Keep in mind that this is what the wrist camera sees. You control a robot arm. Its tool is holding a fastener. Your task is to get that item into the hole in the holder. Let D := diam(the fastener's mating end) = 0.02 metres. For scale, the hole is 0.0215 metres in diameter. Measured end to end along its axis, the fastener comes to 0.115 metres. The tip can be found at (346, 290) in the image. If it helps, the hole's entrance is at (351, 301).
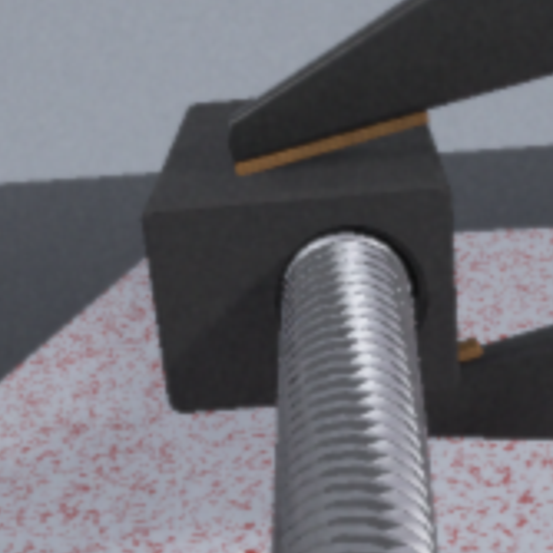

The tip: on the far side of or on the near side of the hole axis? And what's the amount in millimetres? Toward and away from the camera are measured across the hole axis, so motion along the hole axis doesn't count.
Near side, 3 mm

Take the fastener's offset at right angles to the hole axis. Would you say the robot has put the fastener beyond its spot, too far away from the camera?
No

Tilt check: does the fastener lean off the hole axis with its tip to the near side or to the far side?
Near side

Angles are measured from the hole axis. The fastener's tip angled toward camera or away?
toward

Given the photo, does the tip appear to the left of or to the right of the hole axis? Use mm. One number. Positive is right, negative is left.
-1

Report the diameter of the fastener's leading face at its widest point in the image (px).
118 px

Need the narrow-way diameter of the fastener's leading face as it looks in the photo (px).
106 px

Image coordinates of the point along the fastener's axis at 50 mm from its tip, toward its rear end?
(352, 475)

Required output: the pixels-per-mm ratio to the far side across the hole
6.2

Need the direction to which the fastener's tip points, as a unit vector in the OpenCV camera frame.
[-0.01, -0.62, 0.78]

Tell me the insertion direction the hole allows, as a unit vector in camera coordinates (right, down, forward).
[-0.01, -0.47, 0.88]

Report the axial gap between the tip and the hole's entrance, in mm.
3 mm

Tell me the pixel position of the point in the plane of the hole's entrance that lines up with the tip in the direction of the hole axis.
(345, 285)
